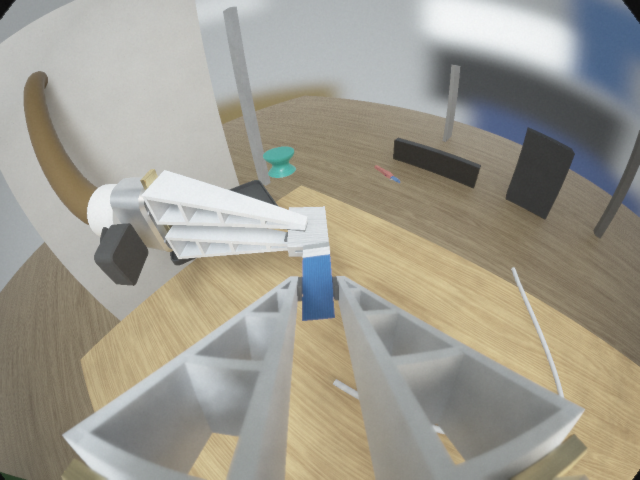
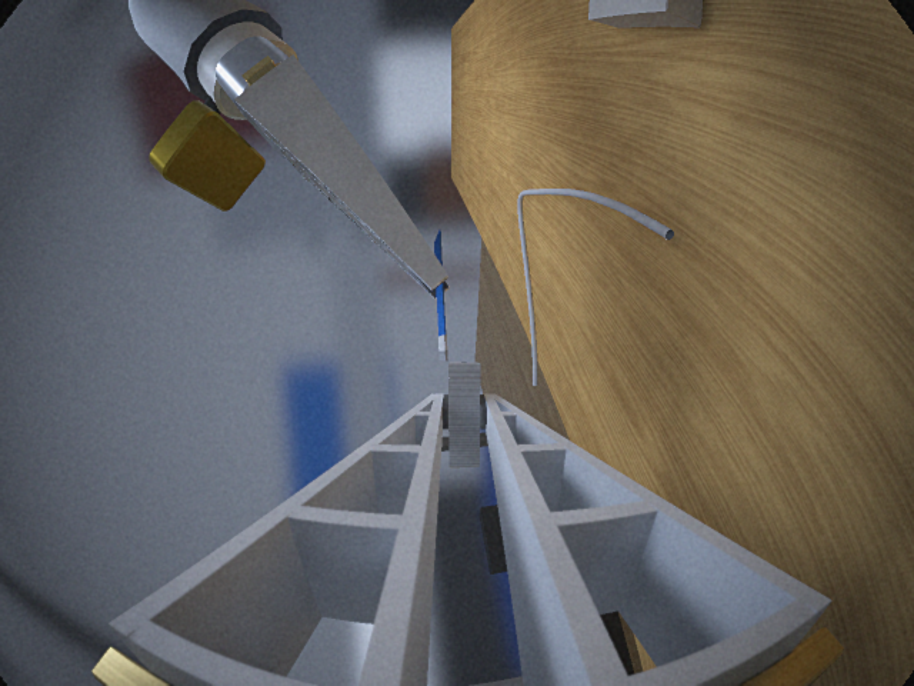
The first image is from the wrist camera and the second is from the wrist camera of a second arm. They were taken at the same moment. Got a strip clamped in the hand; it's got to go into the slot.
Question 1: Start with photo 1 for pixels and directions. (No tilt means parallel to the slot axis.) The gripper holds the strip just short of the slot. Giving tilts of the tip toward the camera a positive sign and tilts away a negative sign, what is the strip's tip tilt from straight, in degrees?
-3°

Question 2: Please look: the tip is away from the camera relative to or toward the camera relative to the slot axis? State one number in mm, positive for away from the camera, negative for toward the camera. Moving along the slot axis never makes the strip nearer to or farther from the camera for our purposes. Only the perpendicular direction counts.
-8

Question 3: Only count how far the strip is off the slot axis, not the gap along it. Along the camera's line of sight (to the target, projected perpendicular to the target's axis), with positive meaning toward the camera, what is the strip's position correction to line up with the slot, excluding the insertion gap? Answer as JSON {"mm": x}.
{"mm": -8}

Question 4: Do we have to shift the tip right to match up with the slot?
No

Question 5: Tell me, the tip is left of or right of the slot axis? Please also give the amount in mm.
Right, 5 mm

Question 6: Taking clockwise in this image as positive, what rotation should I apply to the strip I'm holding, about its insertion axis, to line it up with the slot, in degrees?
+11°

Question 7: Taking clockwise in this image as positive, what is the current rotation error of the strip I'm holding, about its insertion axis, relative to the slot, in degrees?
-11°

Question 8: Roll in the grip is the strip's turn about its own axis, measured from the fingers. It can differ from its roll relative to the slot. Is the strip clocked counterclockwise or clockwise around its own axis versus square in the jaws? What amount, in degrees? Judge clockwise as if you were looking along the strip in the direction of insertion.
Counterclockwise, 11 degrees
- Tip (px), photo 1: (316, 244)
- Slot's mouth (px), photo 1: (308, 251)
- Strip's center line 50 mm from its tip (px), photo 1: (318, 315)
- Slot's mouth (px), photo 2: (463, 362)
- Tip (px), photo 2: (443, 360)
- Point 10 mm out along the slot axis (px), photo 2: (463, 336)
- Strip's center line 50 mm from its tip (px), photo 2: (437, 241)
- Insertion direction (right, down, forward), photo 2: [0.00, 1.00, -0.02]
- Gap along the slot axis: 1 mm
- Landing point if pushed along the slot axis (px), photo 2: (443, 362)
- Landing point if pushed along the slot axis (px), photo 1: (315, 243)
